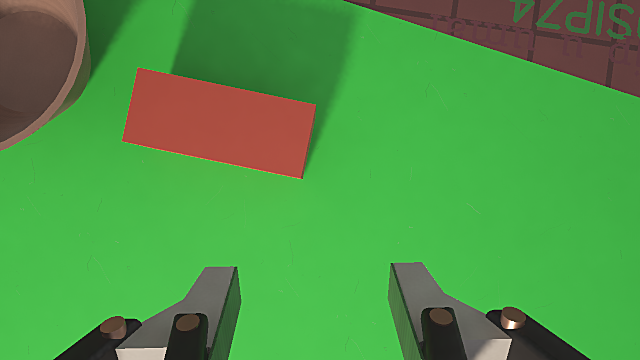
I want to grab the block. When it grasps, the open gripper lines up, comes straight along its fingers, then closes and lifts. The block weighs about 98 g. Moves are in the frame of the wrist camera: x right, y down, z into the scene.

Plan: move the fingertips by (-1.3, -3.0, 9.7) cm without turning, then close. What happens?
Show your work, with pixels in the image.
Open fingertips: (253, 175) and (329, 173)
Their height above the table: 1.8 cm
Way in: a finger hits the block at (250, 168).
Answer: A finger hits the block on the way in.
